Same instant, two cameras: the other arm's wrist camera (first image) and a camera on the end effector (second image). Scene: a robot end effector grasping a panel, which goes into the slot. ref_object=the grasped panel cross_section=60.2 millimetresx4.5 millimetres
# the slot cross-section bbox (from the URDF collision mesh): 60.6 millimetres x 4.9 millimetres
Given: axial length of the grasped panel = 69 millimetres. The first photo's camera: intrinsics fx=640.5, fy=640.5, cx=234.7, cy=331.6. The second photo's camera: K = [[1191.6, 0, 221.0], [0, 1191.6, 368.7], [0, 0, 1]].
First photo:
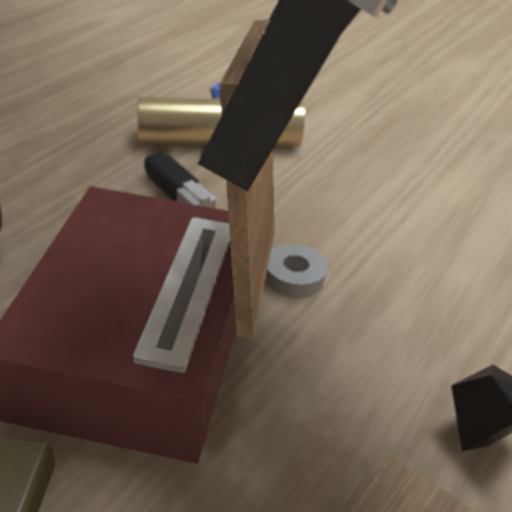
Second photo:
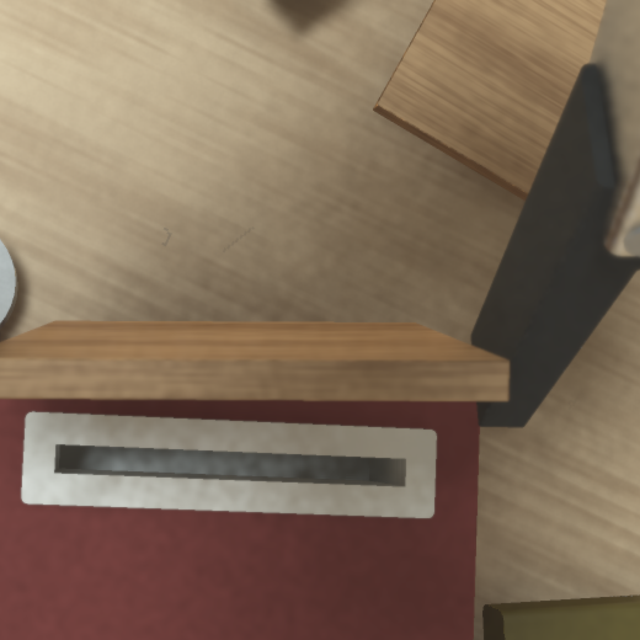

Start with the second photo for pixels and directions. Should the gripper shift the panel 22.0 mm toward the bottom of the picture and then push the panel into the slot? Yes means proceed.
No. Tilt the panel's rear end 7 degrees to the right and 9 degrees toward the top of the picture, pivoting on its leading end. Roll it 3 degrees clockwise, as seen from its rear end. Then make that move, and slide it straight in.
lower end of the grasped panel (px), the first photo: (258, 279)
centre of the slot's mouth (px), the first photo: (189, 283)
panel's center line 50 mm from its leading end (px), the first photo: (251, 122)
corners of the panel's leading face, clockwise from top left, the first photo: (262, 232), (274, 233), (253, 338), (237, 337)
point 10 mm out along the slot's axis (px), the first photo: (189, 259)
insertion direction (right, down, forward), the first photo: [-0.08, 0.70, 0.71]
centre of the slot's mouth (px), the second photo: (233, 465)
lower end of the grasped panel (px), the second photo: (234, 334)
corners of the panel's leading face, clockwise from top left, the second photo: (55, 320), (415, 322), (414, 349), (55, 347)
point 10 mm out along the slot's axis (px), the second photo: (240, 467)
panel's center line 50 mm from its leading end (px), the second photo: (234, 363)
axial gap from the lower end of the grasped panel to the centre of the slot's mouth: 5.9 mm
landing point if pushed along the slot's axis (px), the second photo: (230, 337)
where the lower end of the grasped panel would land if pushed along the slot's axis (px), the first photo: (256, 293)
